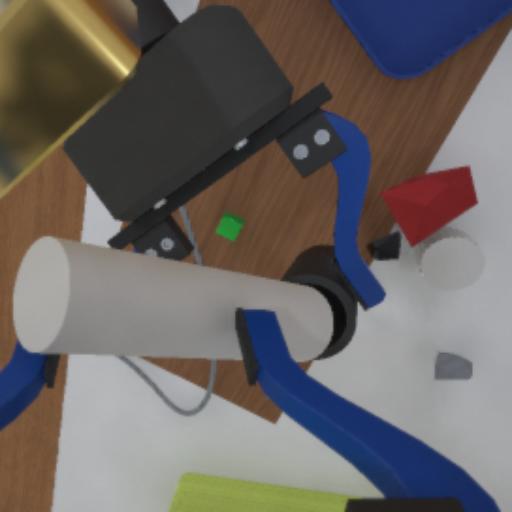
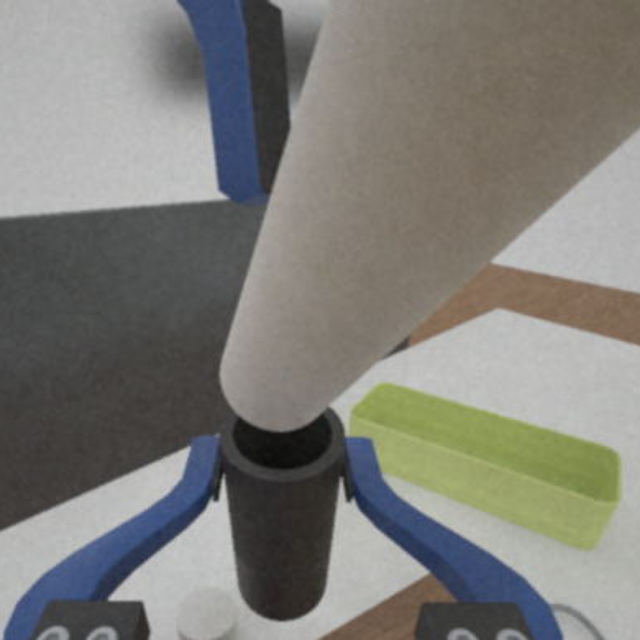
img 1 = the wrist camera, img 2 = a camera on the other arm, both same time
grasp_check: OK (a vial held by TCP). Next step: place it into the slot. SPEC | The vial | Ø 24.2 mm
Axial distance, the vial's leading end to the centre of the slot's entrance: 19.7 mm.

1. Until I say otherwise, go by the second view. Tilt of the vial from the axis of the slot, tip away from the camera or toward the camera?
away
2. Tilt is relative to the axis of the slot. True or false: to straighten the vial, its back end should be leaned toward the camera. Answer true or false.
false
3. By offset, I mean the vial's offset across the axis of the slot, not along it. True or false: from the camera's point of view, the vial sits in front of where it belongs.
True
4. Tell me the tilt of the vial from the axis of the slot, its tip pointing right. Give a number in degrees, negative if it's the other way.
-14
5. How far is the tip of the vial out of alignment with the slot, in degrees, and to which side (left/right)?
14 degrees, left
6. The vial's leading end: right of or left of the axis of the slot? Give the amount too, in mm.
left, 1.5 mm
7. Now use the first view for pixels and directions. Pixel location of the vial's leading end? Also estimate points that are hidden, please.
(300, 323)
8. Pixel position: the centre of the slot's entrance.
(309, 317)
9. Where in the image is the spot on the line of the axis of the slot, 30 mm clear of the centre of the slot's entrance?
(299, 345)
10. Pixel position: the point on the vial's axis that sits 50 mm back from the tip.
(187, 310)
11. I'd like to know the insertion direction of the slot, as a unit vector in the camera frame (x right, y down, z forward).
[0.38, -0.16, 0.91]
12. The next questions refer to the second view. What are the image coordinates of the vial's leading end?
(275, 377)
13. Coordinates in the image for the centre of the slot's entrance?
(282, 431)
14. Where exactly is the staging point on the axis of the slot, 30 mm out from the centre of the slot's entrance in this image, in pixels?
(282, 328)
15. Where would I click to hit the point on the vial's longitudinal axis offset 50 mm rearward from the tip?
(375, 220)
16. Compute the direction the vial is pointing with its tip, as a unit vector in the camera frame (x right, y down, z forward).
[-0.23, 0.32, 0.92]
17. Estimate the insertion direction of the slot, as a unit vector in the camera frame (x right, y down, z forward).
[0.00, 0.77, 0.64]
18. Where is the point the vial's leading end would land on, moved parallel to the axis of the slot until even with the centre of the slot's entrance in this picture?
(276, 441)
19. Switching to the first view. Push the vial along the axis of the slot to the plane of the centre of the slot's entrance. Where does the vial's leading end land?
(307, 307)
